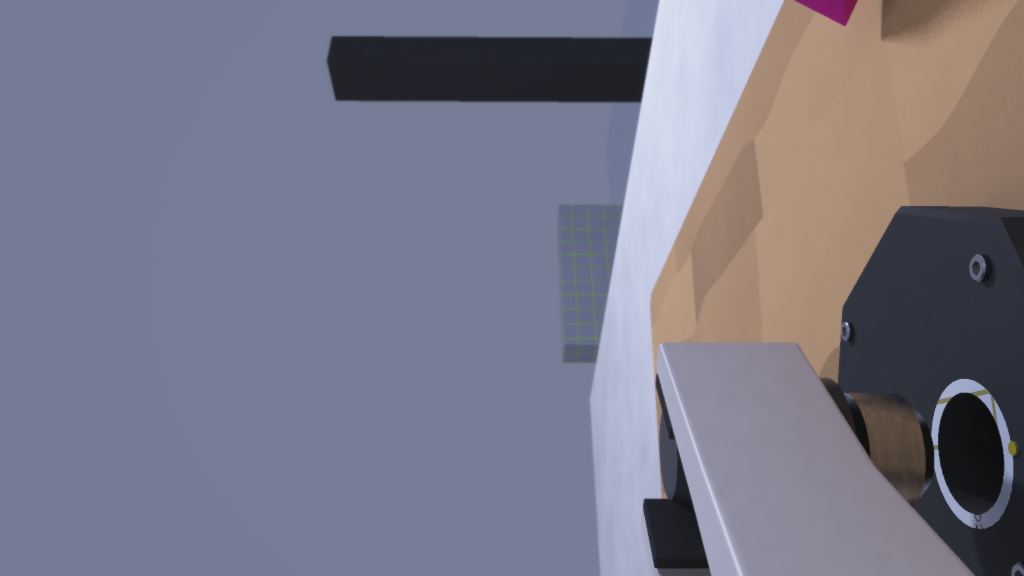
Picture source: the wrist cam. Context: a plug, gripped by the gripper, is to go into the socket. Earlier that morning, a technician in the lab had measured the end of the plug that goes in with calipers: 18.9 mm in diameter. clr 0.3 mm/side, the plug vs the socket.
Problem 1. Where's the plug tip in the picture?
[914, 450]

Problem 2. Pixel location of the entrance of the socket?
[969, 452]

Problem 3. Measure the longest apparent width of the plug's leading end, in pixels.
82

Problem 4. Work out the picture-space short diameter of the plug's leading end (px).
38

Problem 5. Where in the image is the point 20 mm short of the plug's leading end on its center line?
[791, 450]

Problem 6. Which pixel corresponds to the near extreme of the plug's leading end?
[934, 450]

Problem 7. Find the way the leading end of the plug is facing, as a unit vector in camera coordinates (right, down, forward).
[1.00, 0.00, 0.00]

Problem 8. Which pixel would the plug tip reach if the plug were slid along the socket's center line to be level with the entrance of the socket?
[968, 451]

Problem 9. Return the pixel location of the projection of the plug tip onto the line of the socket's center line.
[915, 452]

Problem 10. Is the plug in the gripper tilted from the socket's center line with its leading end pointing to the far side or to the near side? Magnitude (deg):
0°
